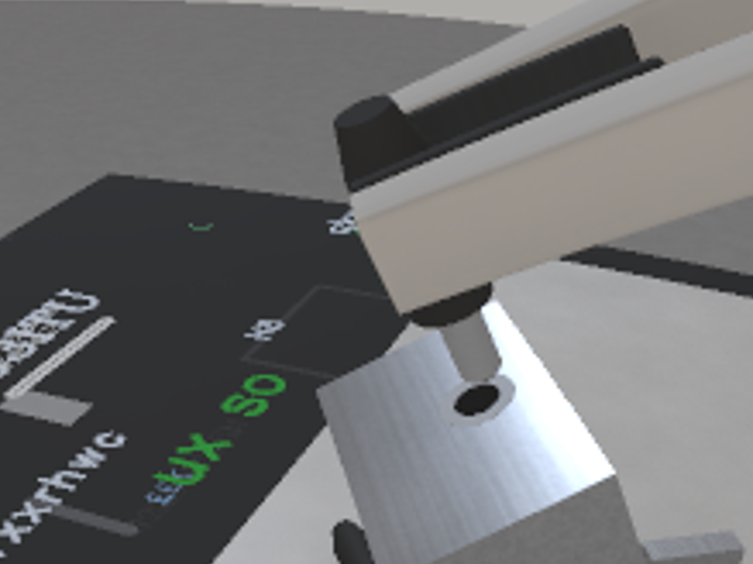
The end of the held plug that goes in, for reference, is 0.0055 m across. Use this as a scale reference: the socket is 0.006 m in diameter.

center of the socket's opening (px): (477, 399)
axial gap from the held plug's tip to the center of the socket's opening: 0.003 m
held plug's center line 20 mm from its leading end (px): (422, 236)
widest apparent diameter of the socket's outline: 48 px
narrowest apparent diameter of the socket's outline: 28 px
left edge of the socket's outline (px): (455, 409)
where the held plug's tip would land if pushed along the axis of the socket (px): (490, 389)
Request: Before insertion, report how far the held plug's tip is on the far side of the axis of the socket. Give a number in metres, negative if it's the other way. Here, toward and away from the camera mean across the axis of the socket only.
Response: +0.001
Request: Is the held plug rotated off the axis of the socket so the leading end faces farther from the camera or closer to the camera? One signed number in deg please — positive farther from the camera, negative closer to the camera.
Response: 0
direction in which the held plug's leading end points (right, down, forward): [0.47, 0.72, 0.52]
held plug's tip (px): (483, 373)
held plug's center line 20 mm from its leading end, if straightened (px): (421, 237)
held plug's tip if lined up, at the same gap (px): (470, 384)
